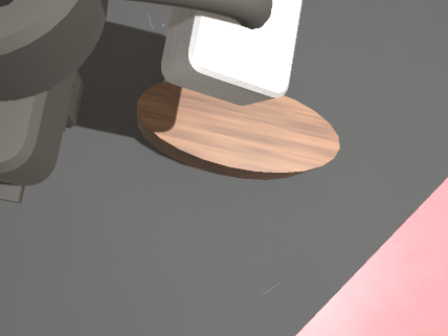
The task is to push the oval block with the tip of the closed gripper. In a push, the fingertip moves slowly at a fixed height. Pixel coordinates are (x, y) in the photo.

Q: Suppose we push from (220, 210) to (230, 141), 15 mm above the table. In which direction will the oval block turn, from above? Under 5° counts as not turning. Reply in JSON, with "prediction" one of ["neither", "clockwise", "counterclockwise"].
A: {"prediction": "neither"}

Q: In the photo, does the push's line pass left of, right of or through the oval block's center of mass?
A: Through it

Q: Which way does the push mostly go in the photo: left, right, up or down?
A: up
